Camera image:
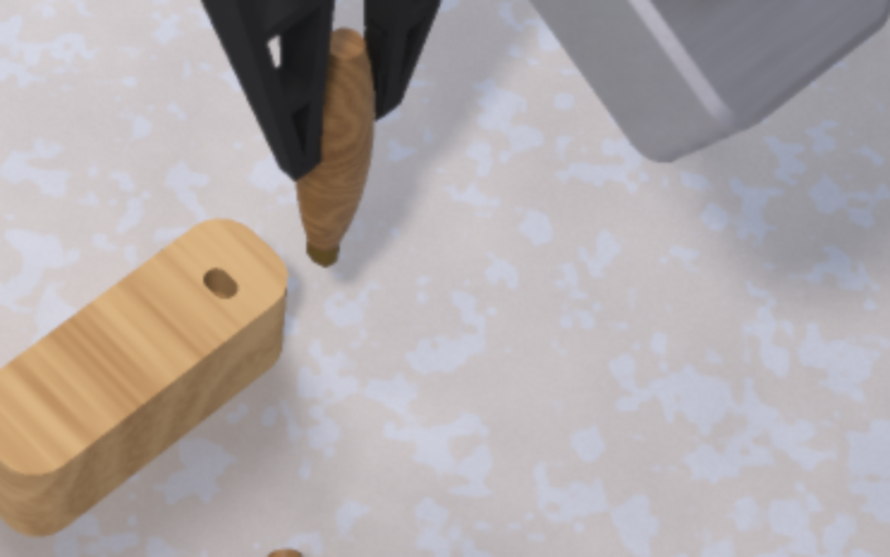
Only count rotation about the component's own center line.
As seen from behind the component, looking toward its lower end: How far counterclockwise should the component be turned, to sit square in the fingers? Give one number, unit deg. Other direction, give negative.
-14

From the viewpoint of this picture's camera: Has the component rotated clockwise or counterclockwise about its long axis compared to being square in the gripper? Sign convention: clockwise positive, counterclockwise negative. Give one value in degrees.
-14
